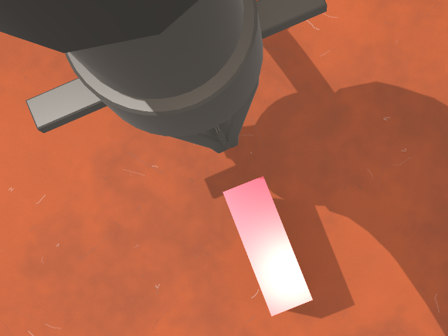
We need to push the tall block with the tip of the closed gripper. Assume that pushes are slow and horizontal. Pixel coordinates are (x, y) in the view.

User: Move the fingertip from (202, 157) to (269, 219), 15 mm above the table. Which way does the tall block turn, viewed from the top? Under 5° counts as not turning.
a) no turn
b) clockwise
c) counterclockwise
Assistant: b
